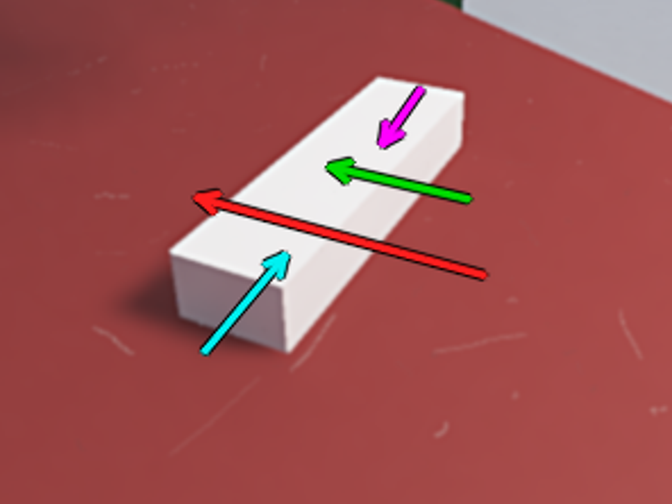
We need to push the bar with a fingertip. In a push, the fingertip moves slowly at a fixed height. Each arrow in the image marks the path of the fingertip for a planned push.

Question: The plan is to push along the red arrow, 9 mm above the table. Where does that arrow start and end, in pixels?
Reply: From [483, 275] to [198, 197]

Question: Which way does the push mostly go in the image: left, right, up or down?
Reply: left

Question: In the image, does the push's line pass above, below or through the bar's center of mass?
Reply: Below it

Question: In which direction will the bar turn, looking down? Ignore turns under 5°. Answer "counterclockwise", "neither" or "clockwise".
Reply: clockwise
